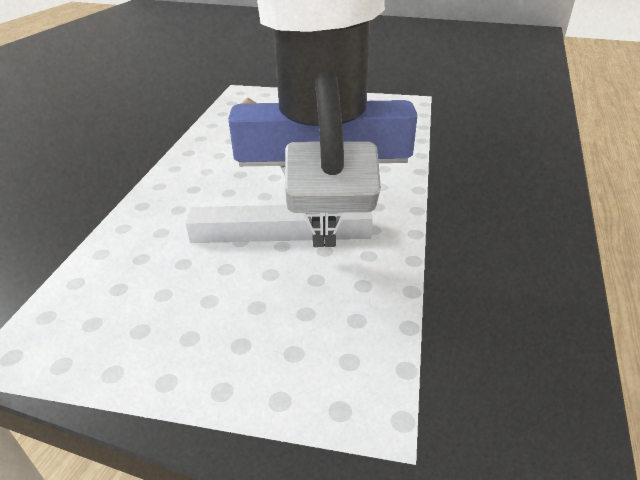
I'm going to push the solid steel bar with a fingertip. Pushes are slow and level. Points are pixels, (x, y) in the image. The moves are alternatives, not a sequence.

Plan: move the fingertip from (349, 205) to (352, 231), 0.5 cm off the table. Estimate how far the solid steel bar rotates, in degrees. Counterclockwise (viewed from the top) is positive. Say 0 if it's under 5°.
-15

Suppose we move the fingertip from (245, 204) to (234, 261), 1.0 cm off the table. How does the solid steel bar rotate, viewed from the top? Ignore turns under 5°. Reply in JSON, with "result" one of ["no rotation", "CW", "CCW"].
{"result": "CCW"}

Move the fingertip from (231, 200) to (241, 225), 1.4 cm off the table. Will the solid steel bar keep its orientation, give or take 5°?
No

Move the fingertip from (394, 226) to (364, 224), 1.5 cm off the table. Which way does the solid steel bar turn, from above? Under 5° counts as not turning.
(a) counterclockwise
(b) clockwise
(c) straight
c

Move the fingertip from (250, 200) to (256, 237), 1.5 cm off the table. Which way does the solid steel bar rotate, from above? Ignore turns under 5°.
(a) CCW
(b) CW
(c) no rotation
a

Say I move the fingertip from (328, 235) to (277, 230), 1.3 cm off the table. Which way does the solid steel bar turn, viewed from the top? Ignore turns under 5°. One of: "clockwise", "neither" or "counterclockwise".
neither

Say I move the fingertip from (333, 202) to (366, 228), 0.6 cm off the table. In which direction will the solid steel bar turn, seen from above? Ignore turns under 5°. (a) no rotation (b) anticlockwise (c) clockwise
c

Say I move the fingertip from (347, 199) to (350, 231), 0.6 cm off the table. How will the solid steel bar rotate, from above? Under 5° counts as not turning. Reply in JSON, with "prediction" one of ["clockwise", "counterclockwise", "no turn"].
{"prediction": "clockwise"}

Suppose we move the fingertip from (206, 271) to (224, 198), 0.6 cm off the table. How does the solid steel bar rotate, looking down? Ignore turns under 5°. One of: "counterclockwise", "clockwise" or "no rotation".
clockwise
